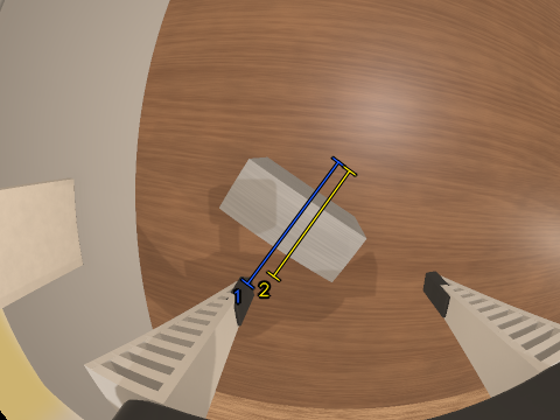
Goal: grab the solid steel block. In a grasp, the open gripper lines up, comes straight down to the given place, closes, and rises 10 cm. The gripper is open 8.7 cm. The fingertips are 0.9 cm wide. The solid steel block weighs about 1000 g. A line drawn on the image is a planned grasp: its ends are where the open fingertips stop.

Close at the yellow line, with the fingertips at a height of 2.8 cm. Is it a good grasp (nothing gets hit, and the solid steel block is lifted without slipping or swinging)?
Yes
